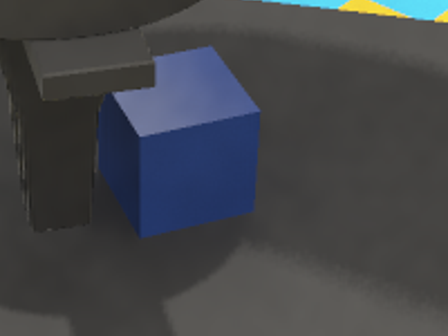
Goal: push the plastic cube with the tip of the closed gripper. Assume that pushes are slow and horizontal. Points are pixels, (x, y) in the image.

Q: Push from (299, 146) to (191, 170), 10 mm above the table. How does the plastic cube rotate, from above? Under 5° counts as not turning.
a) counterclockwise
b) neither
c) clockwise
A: c
